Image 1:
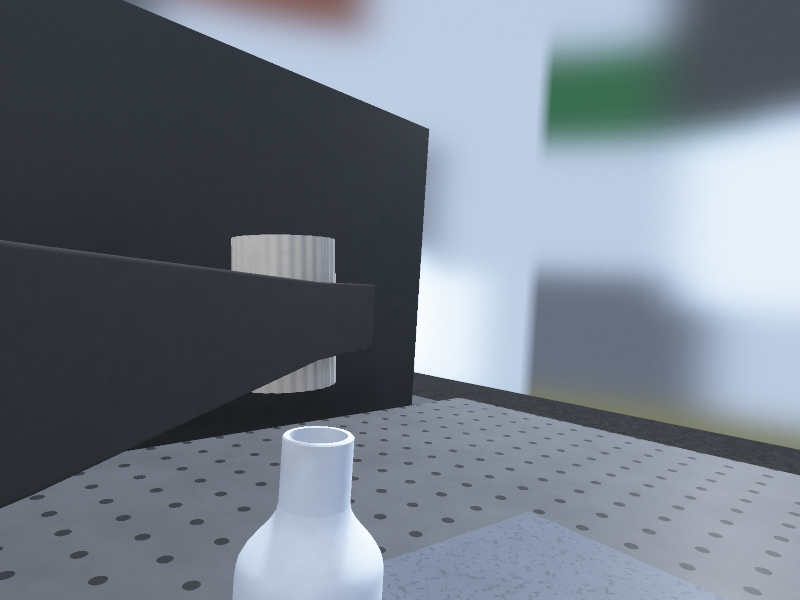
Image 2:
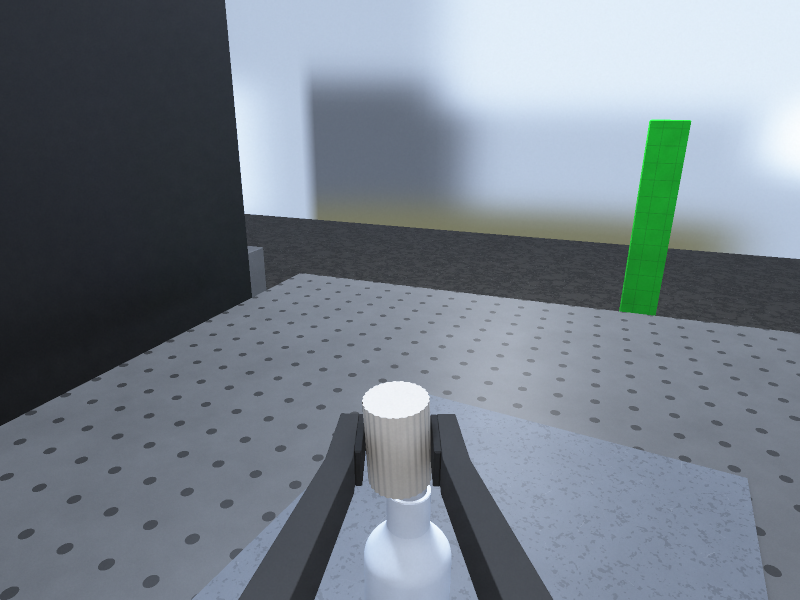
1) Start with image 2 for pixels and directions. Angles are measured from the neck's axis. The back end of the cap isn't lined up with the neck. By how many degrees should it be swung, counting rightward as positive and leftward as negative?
+3°

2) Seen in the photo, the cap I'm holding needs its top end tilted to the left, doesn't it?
No

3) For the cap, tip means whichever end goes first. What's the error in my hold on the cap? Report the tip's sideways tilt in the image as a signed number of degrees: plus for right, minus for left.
3°

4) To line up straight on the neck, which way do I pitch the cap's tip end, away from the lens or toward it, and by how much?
Toward the lens, 3°

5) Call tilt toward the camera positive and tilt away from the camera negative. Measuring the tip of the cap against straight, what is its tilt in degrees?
-3°

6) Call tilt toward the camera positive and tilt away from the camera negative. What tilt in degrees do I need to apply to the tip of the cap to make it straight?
+3°

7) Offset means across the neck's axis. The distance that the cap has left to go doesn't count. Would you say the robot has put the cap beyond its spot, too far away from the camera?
No

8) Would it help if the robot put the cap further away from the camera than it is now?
Yes

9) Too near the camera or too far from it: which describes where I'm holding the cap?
Too near the camera.

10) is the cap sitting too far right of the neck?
no

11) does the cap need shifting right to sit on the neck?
yes
